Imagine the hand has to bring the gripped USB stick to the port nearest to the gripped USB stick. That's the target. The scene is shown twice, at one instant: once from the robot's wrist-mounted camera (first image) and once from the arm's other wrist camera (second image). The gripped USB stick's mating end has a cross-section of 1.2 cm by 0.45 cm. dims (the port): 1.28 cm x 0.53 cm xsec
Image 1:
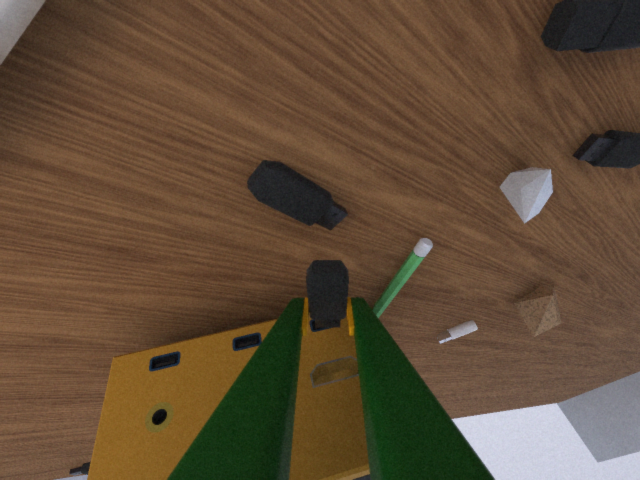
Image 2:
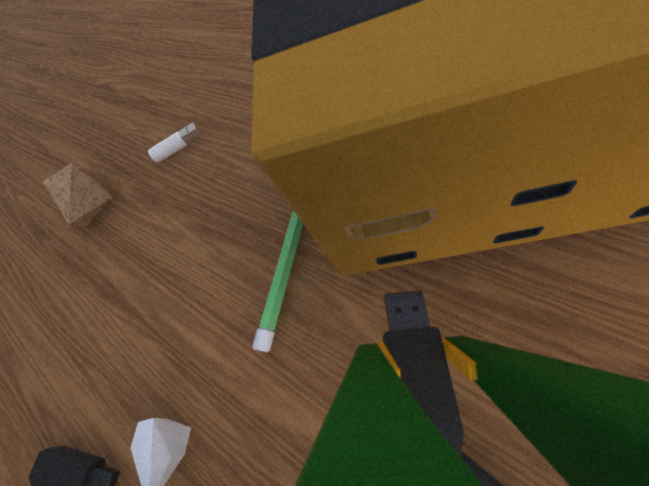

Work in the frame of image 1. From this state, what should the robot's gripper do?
Turn the gripped USB stick 14° counterclockwise, as seen from its rear end. Move the gripped USB stick 2 mm left and 8 mm away from the camera. Then guide it straight in.
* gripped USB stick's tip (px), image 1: (327, 323)
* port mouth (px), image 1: (323, 323)
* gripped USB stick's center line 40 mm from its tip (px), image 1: (327, 275)
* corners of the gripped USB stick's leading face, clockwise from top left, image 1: (315, 319), (340, 319), (340, 327), (315, 327)
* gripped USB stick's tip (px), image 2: (402, 293)
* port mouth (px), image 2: (396, 258)
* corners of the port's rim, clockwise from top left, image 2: (378, 258), (413, 252), (413, 257), (380, 263)
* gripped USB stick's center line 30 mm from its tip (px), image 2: (422, 395)
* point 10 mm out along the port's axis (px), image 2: (401, 283)
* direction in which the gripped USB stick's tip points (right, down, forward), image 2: [-0.08, -0.90, 0.44]
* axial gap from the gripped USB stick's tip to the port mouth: 16 mm
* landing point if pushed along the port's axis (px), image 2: (393, 248)
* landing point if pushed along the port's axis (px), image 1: (328, 337)
